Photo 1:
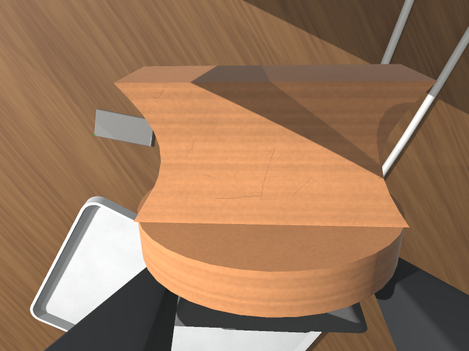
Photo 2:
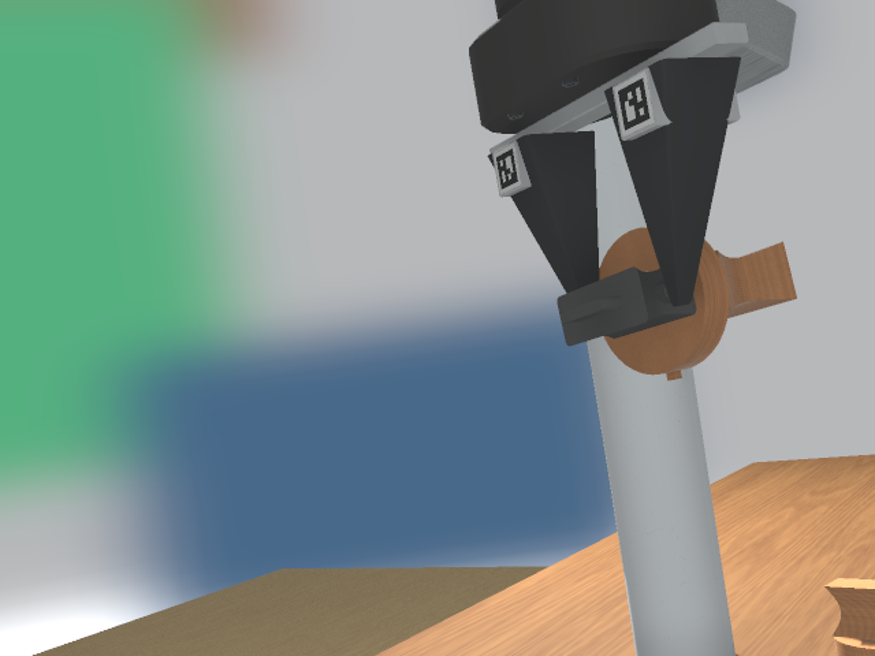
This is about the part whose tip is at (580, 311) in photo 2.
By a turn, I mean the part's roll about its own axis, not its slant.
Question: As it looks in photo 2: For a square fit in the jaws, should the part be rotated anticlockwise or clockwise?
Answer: Clockwise
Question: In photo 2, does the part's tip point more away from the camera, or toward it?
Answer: Toward
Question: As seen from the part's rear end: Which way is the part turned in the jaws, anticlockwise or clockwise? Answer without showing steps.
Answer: Clockwise
